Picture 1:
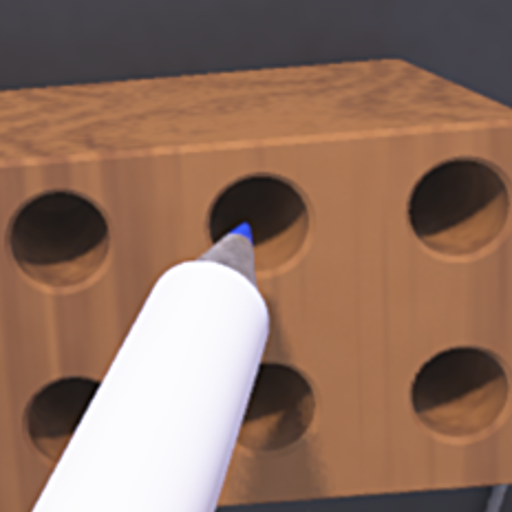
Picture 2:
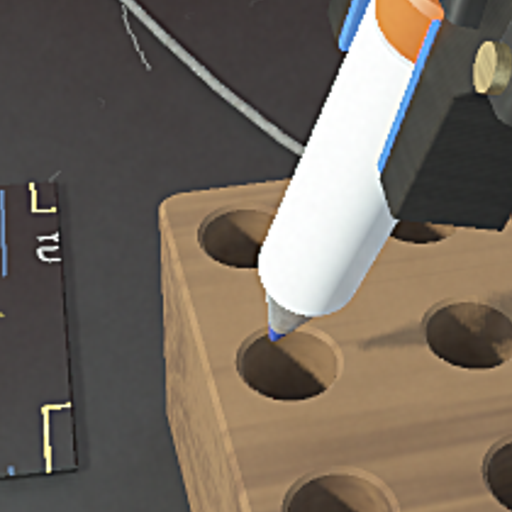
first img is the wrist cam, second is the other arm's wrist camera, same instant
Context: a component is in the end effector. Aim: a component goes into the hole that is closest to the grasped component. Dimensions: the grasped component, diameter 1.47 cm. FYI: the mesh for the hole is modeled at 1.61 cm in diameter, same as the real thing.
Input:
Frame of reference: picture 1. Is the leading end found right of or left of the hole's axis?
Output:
left

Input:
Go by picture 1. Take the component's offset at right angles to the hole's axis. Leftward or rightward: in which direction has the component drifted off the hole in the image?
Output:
Leftward

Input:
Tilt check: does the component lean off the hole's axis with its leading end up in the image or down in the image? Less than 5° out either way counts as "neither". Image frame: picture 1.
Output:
up

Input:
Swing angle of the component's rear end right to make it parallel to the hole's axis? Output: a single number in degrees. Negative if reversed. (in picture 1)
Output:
22.2

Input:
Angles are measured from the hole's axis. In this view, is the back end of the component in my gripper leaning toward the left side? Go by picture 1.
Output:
Yes

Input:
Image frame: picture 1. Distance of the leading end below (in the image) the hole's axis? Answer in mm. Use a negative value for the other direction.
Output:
-4

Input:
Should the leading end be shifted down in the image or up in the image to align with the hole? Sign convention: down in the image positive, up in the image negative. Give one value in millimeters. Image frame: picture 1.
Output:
4
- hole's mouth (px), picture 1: (260, 226)
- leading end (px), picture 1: (245, 228)
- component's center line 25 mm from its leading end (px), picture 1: (208, 315)
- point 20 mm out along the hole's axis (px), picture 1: (294, 274)
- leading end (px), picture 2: (274, 336)
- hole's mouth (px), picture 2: (290, 361)
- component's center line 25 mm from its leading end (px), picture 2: (309, 269)
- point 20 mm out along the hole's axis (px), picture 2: (293, 272)
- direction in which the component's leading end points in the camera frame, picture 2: [-0.26, 0.43, 0.86]
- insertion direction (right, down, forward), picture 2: [-0.07, 0.74, 0.67]
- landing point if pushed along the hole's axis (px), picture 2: (272, 385)
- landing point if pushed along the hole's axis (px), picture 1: (229, 204)
